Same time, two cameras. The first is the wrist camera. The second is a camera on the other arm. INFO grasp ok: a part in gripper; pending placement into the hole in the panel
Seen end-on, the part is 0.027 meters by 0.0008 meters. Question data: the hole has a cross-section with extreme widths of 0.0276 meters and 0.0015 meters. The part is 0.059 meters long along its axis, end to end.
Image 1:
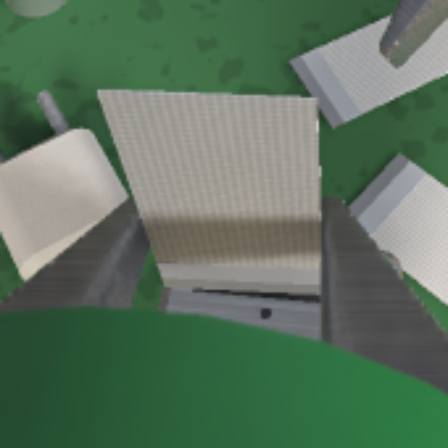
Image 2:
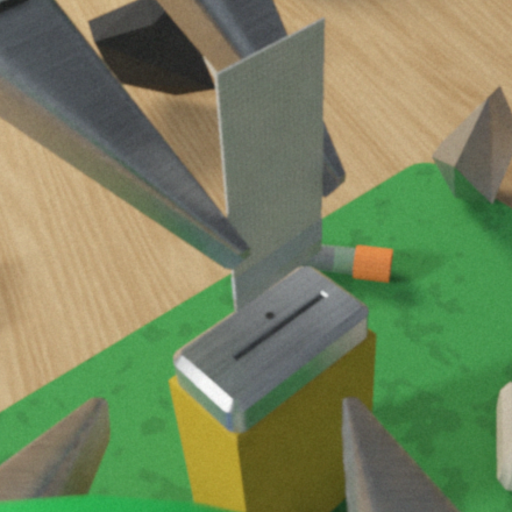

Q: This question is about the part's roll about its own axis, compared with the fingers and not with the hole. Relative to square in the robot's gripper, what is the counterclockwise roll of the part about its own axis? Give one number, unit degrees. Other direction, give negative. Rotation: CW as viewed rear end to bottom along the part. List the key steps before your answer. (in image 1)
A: Across its bottom, its midline runs from (167, 285) to (321, 292)
Square in the fingers, that would run from (166, 288) to (321, 288)
So it's rolled about 3° clockwise
So: -3

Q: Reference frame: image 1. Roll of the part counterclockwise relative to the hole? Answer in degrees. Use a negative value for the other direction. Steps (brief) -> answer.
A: Across its bottom, its midline runs from (167, 285) to (321, 292)
Matched to the hole, that would run from (167, 282) to (320, 295)
So it's rolled about 2° counterclockwise
So: 2

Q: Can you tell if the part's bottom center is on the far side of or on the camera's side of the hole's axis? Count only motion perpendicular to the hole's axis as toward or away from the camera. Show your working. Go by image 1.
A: Image 1: bottom at (244, 288), hole at (268, 293)
Image 2: bottom at (279, 279), hole at (280, 324)
Let g be the gap along the axis, d the offset away from image 1's camera, and s the offset to the right in image 1
s ≈ -4.2 mm
In image 1 it looks 1.3 mm out along the axis: 0.37 g + 0.93 d + 0.03 s = 1.3
In image 2 it looks 10.2 mm out along the axis: 0.67 g - 0.42 d - 0.62 s = 10.2
Solving: g = 9.8 mm, d = -2.4 mm
So: camera's side

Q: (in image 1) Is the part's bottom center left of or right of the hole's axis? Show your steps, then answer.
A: Bottom at (244, 288), hole at (268, 293)
Gap along the axis ≈ 9.9 mm
Pushed straight in, it lands at (247, 310)
Its miss has a component of 23.4 px left
Scale that way ≈ 5.6 px/mm
Offset = 23.4 / 5.6 = 4.2 mm
So: left

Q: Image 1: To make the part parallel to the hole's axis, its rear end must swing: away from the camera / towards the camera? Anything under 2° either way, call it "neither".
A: neither

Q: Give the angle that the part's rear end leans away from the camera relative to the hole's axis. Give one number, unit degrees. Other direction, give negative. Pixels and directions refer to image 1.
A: 1
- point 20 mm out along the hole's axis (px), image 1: (263, 247)
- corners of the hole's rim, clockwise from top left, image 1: (194, 282), (345, 296), (344, 304), (192, 290)
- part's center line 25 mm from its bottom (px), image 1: (231, 222)
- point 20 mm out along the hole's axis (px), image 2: (277, 262)
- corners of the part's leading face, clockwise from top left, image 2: (235, 309), (318, 249), (320, 251), (238, 311)
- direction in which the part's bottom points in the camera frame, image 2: [0.00, 0.72, 0.69]
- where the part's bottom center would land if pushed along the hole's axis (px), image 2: (281, 309)
